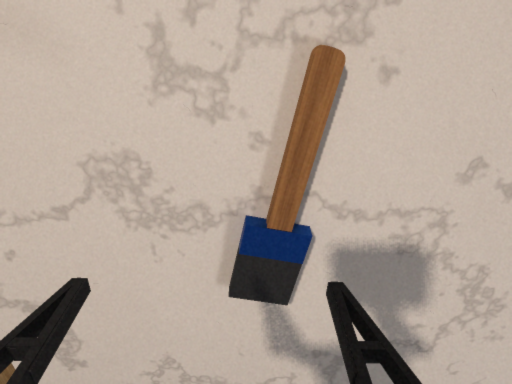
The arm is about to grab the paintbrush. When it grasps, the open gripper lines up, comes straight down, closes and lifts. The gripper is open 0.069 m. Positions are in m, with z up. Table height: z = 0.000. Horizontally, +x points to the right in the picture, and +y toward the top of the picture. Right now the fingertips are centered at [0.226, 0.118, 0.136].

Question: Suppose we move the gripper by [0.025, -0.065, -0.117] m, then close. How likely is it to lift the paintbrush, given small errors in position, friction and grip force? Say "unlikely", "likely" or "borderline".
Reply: unlikely

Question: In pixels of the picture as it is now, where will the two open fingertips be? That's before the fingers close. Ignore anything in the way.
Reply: [220, 234] and [320, 235]
